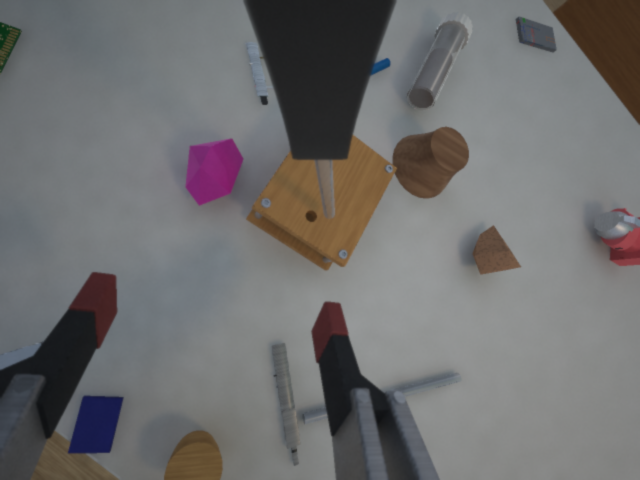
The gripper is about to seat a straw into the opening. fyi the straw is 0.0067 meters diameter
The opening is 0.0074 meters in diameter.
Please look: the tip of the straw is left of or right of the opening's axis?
right
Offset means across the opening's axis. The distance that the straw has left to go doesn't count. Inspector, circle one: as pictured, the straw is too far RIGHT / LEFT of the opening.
Right
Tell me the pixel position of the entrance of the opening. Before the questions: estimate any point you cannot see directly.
[311, 216]
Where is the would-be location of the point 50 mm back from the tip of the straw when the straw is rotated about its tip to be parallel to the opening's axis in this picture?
[369, 187]
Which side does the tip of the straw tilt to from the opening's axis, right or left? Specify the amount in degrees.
right, 23°
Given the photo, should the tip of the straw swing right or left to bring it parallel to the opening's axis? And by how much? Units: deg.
left, 23°
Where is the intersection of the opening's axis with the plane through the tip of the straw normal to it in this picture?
[316, 212]
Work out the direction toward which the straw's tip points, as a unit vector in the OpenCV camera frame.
[0.06, 0.20, 0.98]
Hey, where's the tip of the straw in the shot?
[329, 213]
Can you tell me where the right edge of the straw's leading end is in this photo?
[335, 213]
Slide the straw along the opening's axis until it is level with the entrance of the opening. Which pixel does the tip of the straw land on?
[323, 217]
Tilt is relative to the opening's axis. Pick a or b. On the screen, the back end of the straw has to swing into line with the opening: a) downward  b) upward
a
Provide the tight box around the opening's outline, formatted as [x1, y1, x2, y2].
[305, 210, 316, 222]
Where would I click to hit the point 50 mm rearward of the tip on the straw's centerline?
[325, 181]
